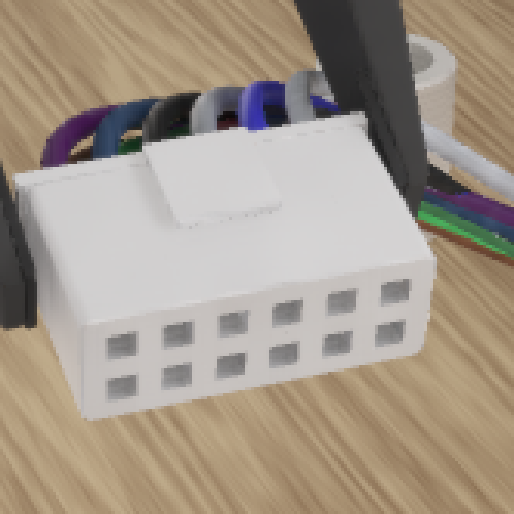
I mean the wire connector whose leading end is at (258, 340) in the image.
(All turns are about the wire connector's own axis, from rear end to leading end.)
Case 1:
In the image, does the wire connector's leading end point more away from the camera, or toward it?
Toward
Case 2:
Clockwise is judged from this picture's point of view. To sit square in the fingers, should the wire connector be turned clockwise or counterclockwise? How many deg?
Counterclockwise, 4°
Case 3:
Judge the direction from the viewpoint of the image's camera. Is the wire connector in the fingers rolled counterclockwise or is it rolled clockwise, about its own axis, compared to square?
Clockwise
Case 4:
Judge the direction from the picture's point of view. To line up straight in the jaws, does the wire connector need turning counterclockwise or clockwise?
Counterclockwise
